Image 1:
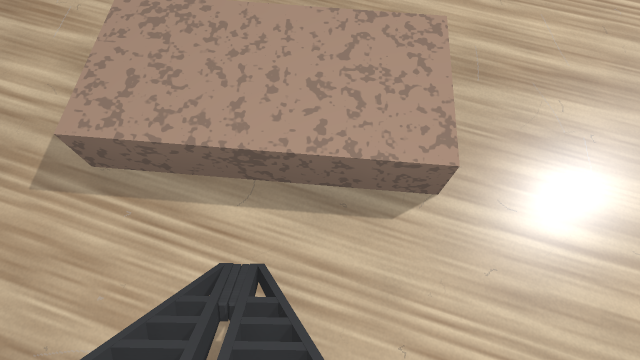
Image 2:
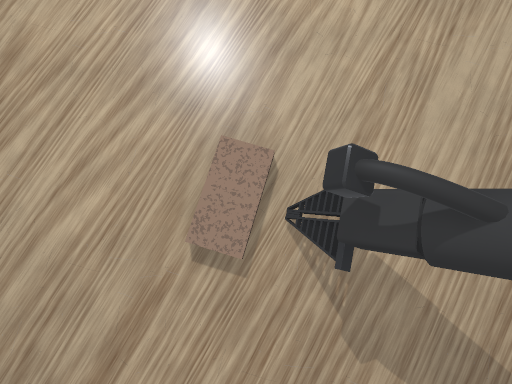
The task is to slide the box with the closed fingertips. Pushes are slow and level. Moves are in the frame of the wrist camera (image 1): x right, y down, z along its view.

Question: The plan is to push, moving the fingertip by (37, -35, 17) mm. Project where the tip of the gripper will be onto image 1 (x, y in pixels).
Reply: (369, 149)

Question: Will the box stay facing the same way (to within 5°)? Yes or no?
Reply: No
